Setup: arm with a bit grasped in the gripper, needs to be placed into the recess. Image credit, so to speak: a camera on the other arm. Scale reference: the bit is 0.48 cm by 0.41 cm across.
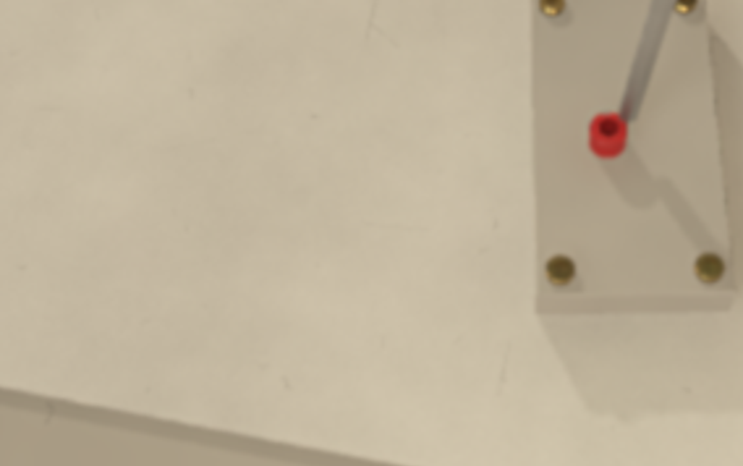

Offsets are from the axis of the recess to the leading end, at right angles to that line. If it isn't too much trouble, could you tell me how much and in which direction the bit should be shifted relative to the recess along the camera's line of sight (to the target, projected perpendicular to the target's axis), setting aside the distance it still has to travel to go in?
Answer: 3.5 mm toward the camera
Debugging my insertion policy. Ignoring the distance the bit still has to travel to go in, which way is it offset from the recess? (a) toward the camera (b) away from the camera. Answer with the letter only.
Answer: b
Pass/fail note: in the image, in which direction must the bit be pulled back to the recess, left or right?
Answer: Left
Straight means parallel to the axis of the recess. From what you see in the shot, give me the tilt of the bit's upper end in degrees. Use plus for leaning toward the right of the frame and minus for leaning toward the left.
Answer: 6°
